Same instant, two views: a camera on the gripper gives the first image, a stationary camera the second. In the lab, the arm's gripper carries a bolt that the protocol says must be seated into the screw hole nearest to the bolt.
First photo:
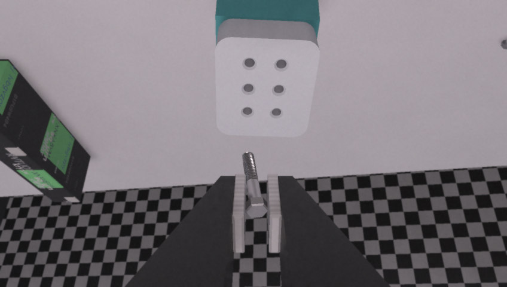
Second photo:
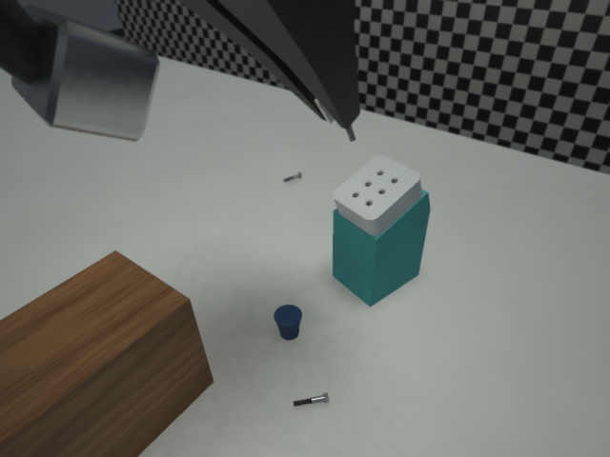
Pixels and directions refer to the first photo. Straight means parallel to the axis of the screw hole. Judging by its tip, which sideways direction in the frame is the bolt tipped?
Left
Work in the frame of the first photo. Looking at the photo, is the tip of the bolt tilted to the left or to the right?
To the left.
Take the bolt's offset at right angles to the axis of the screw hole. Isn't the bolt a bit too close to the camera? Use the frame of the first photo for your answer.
No
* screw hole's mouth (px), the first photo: (249, 63)
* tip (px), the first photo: (247, 155)
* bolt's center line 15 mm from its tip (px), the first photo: (255, 203)
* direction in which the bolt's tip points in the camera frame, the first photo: [-0.13, -0.68, 0.72]
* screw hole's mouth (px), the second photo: (368, 202)
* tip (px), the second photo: (352, 139)
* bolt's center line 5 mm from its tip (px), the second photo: (349, 130)
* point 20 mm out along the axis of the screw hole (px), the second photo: (361, 176)
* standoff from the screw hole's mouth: 42.7 mm
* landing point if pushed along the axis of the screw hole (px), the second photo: (370, 201)
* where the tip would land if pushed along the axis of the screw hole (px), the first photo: (249, 66)
